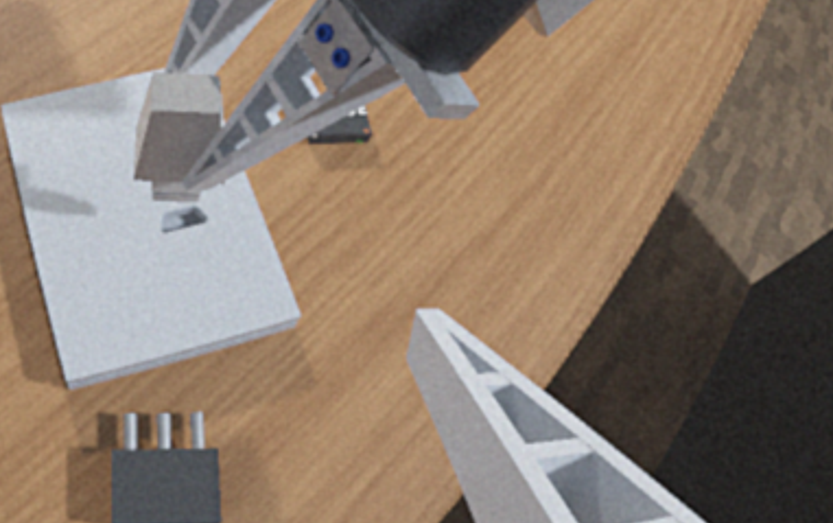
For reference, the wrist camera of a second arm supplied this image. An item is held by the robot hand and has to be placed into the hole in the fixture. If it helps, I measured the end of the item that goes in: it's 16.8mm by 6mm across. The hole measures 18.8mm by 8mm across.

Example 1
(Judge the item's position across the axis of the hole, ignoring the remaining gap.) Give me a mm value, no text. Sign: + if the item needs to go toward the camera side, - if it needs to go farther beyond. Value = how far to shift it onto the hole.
-6.0
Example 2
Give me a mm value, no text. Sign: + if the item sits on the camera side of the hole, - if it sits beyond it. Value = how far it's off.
6.0
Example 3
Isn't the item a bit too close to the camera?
Yes
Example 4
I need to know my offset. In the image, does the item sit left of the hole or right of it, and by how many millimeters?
Left of it, 3.2 mm
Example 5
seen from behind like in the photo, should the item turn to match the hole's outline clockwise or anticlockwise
anticlockwise
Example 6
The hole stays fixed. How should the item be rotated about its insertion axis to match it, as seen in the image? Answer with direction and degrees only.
counterclockwise 18 degrees
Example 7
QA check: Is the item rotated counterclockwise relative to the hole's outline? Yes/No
No
